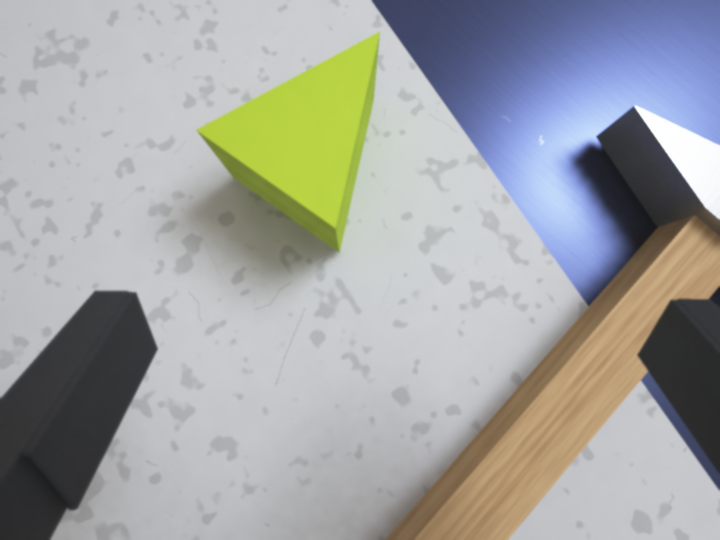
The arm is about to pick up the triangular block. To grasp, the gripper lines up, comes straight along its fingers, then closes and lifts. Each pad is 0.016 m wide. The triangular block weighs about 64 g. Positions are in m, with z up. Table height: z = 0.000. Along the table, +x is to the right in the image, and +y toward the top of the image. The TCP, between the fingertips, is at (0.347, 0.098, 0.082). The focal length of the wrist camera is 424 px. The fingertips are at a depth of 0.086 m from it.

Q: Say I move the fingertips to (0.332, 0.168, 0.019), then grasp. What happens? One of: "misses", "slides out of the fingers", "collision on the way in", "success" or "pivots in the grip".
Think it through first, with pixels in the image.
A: Open fingertips: (202, 135) and (476, 140)
Their height above the table: 0.019 m
Way in: clear.
The fingers overlap it by 0.041 m from their tips.
Width at the pads: 0.052 m
Once gripped, the pads press on it about 5° from head-on.
Weight: about 64 g
Center of mass: (311, 154)
The pads can hold that.
Answer: success
